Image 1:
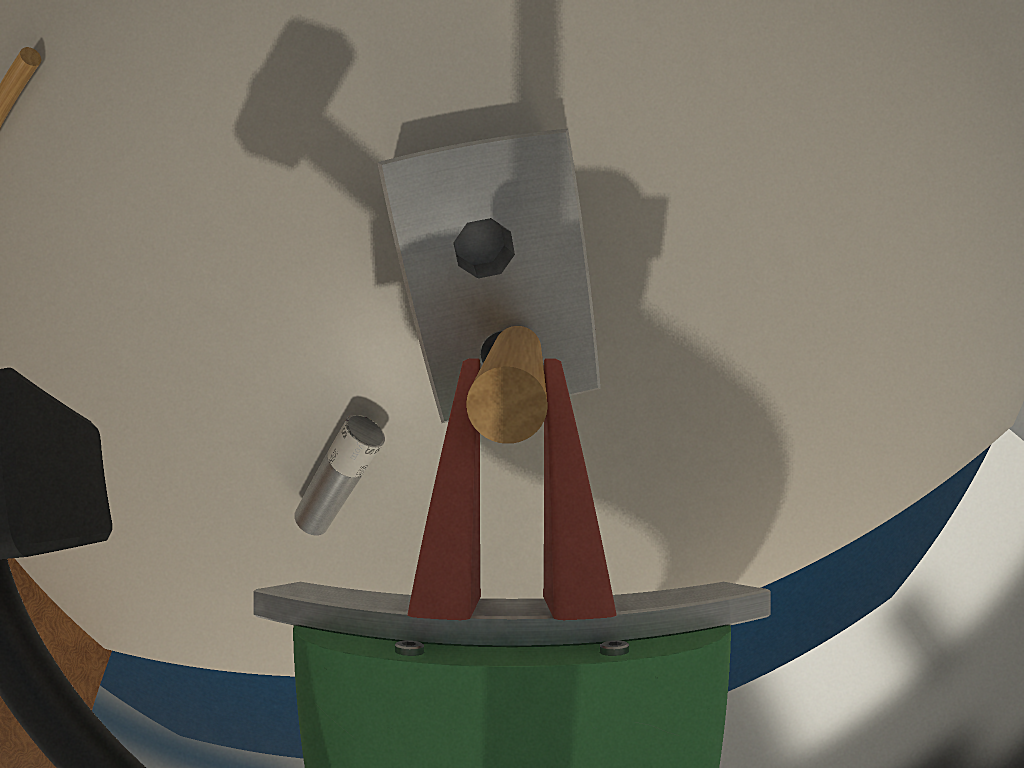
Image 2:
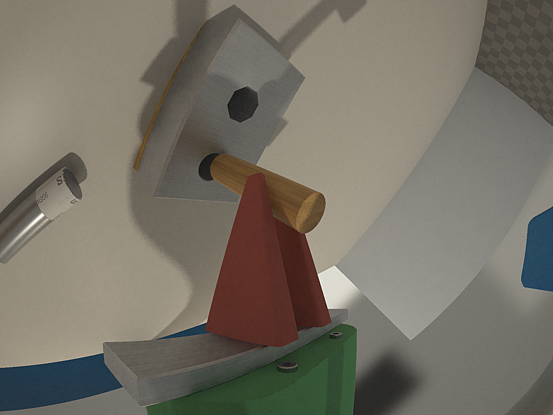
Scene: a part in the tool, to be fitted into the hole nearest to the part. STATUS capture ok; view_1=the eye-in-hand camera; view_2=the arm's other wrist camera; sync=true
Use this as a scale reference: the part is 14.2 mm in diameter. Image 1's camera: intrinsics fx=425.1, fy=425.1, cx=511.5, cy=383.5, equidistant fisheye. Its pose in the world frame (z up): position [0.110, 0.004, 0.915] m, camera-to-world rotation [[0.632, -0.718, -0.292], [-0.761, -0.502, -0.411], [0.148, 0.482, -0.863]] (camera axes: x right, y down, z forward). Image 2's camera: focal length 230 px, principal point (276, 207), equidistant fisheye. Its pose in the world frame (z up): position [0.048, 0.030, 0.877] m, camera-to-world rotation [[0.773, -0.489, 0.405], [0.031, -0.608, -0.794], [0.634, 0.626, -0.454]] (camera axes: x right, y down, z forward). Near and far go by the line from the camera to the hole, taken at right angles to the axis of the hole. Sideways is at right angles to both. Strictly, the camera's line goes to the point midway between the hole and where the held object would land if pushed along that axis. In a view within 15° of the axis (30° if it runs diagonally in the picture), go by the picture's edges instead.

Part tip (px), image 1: (517, 349)
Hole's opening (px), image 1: (504, 354)
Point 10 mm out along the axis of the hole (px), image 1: (508, 366)
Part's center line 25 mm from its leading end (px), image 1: (514, 367)
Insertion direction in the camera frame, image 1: [-0.14, -0.41, 0.90]
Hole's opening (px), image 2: (212, 167)
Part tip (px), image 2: (223, 167)
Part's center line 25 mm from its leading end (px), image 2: (253, 183)
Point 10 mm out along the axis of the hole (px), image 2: (223, 177)
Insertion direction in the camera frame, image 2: [-0.67, -0.56, 0.48]
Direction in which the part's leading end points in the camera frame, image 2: [-0.66, -0.38, 0.65]
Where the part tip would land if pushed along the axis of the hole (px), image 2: (220, 165)
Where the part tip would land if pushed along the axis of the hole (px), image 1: (516, 345)
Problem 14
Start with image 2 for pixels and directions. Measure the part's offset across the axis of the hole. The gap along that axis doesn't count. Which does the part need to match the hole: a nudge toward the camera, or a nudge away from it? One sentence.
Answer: It needs a nudge toward the camera.
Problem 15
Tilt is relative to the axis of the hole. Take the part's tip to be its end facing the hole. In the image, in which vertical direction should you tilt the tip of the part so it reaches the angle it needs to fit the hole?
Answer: Up
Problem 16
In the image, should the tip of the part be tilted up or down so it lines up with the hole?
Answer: up
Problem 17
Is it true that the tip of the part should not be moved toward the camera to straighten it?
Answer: No
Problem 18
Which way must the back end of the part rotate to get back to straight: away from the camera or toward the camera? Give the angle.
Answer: Away from the camera, 12°
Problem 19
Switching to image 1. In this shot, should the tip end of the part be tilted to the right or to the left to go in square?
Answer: It should be tilted to the left.
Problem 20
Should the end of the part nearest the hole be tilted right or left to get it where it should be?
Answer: left
